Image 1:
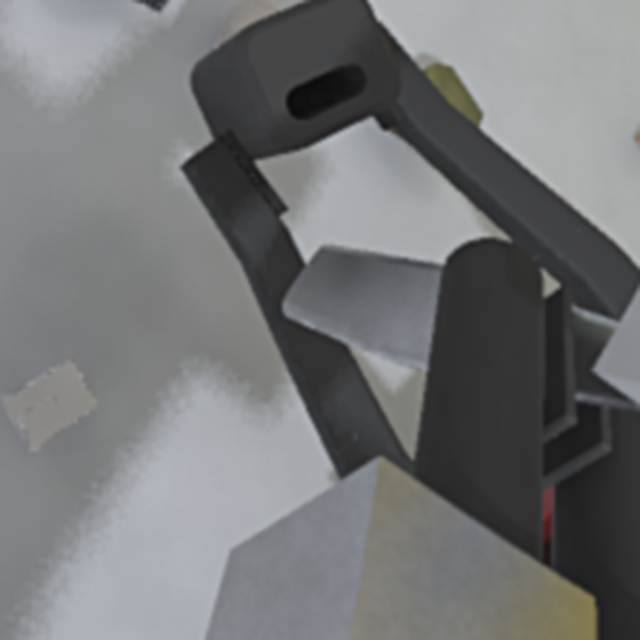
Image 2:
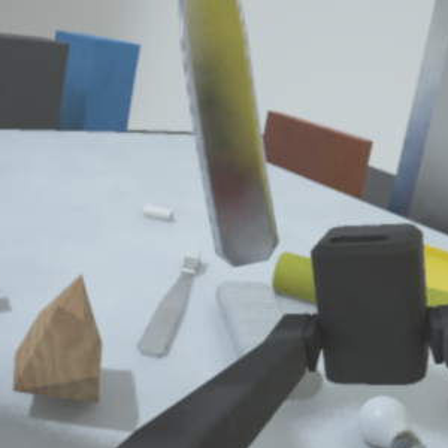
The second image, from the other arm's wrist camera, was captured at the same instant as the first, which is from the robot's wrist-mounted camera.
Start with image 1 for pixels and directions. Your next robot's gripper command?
Swing the held toothbrush handle's tail end 3° toward the top of the picture, pivoting on its leading end. Twist it 28° clockwise, as seen from its tail end. Move the held toothbrush handle 35.8 mm toward the top of the picture and 10.8 mm to the far side. Then push it straight in.
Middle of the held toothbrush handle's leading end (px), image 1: [305, 279]
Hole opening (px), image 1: [326, 91]
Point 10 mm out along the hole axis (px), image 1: [344, 84]
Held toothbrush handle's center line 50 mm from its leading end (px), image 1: [408, 310]
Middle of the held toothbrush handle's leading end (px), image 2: [250, 262]
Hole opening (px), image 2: [359, 238]
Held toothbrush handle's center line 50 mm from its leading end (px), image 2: [217, 60]
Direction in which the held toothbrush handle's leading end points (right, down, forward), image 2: [0.13, 0.98, 0.18]
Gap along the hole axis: 3.2 mm
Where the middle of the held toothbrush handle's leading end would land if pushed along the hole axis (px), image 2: [252, 274]
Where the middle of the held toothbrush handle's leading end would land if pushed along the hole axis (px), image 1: [300, 278]
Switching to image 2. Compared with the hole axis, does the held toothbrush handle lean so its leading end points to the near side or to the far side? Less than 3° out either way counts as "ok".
ok
